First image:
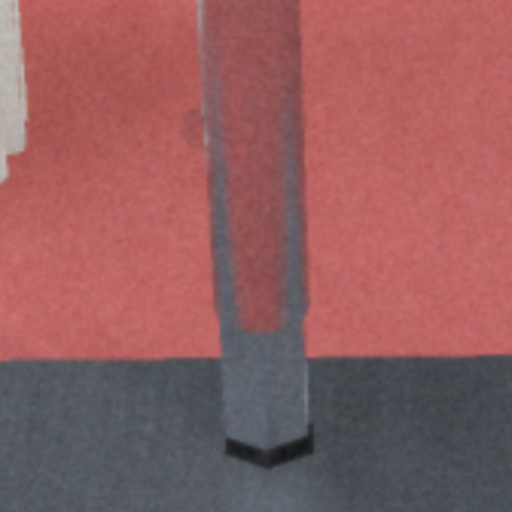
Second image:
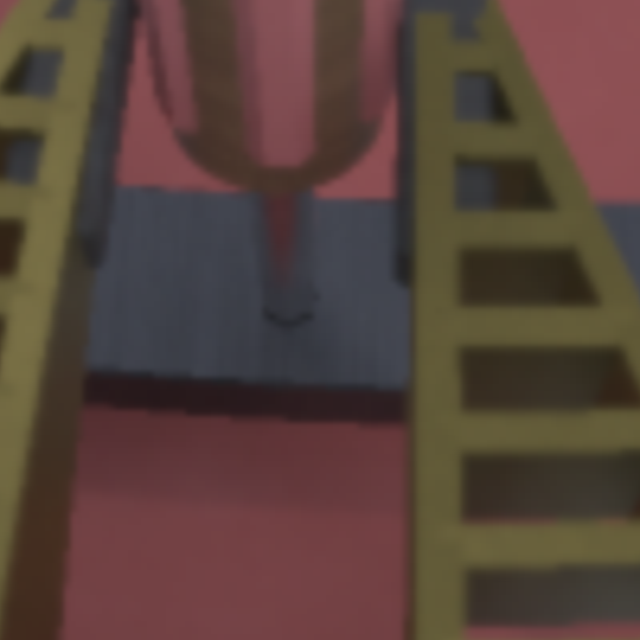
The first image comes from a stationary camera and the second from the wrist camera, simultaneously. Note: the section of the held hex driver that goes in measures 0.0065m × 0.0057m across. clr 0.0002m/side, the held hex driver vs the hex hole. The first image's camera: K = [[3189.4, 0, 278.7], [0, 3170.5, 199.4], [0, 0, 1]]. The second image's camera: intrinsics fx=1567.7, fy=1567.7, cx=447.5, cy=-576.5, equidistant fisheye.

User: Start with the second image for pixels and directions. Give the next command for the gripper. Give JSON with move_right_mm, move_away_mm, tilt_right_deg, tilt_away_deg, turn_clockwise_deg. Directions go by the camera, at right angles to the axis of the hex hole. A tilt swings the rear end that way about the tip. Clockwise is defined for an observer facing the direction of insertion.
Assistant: {"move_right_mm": -0.1, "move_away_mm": 0.0, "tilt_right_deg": 0, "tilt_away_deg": 0, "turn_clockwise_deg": 0}
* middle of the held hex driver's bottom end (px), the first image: (267,426)
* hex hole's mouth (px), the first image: (269,439)
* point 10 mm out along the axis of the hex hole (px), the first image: (264,319)
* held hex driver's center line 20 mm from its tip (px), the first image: (256,178)
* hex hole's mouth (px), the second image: (288,302)
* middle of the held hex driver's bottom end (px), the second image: (289,298)
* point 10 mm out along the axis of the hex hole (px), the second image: (285,267)
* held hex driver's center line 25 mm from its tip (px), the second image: (282,204)
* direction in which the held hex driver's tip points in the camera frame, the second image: [-0.05, 0.82, 0.57]
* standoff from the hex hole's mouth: 1.1 mm
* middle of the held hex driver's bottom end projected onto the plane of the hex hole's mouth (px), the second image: (289,302)
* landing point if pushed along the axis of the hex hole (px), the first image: (267,439)
